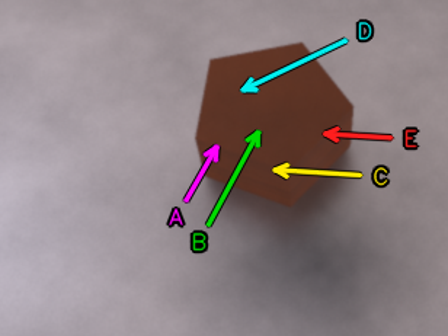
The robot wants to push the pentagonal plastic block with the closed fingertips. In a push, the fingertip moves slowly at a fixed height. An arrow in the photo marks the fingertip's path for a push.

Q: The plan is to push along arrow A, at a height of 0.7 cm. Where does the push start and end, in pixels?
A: From (186, 200) to (216, 147)

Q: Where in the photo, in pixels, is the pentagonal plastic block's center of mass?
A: (271, 122)

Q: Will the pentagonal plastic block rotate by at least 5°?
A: Yes
